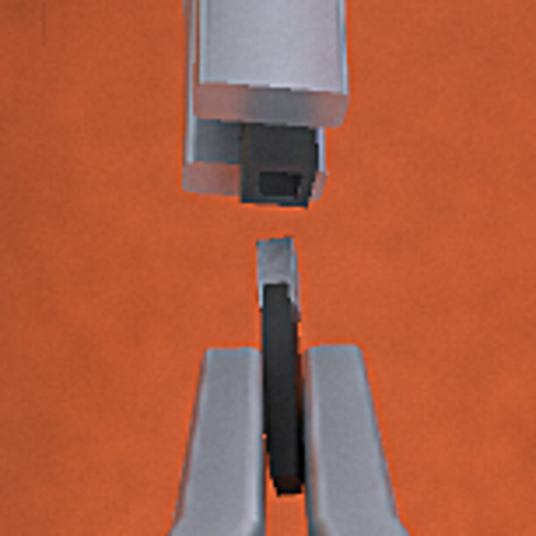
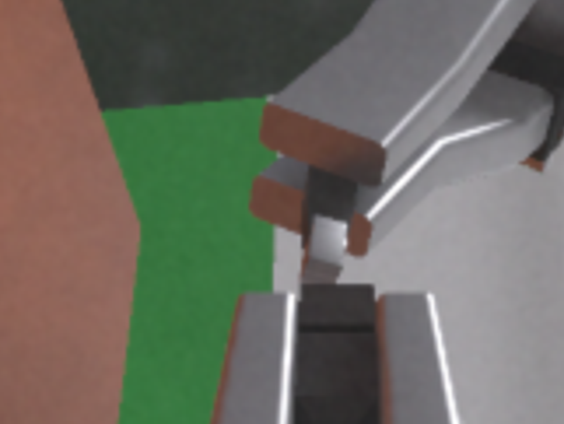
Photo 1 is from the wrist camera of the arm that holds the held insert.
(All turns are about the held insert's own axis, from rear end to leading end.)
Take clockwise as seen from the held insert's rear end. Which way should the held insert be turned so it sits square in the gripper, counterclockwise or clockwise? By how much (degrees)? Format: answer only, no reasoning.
9 deg clockwise
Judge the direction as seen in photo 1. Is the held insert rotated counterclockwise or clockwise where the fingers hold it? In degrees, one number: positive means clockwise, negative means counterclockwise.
-9
